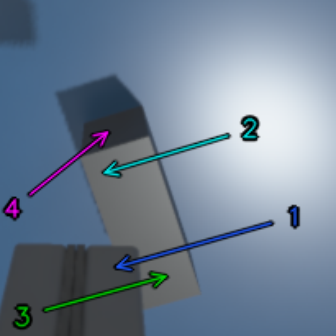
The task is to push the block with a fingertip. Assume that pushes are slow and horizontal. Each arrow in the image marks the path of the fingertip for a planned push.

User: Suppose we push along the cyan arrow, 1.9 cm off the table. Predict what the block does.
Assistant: It slides, and turns counterclockwise by about 50° (seen from above).
